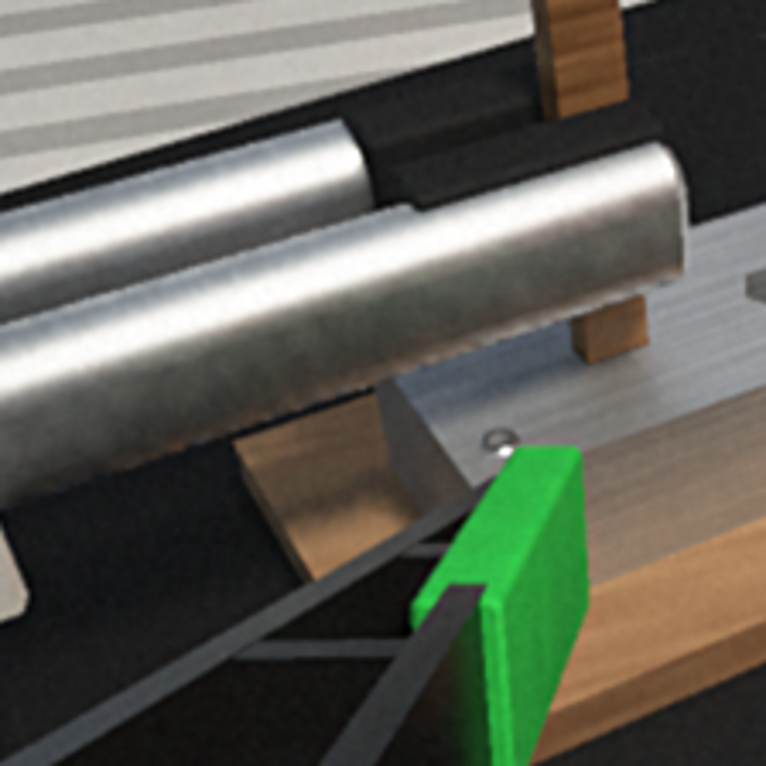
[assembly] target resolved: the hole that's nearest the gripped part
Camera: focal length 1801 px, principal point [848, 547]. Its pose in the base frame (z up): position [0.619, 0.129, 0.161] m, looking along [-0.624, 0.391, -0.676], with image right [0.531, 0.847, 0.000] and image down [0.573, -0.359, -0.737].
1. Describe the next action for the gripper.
It's lined up and straight, so guide it straight in.
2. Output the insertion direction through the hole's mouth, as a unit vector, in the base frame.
[0.00, 0.00, -1.00]
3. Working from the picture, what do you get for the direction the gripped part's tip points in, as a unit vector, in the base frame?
[-0.01, 0.00, -1.00]
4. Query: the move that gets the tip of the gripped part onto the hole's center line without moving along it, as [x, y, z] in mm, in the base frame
[-0.1, 0.0, 0.0]
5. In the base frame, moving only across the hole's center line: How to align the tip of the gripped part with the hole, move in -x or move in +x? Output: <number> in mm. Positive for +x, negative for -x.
-0.1
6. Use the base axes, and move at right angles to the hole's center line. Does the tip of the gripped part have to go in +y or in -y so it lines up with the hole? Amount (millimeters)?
0.0 mm
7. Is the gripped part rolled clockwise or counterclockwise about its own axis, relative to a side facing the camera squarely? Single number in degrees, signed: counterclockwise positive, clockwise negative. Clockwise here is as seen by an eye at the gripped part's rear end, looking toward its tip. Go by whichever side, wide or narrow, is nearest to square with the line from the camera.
+23
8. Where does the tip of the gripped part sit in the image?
[610, 343]
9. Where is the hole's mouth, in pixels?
[610, 344]
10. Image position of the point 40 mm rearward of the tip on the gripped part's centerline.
[579, 46]
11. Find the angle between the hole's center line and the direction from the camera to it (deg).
54 degrees
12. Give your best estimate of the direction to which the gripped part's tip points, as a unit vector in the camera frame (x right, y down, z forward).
[-0.01, 0.73, 0.68]
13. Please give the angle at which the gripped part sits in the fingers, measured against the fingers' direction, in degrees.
90 degrees
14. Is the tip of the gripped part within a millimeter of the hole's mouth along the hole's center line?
yes
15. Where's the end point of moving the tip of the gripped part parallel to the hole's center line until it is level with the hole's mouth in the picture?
[610, 344]
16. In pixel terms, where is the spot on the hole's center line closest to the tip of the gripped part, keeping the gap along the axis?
[610, 343]
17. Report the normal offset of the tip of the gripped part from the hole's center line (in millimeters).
0.1 mm
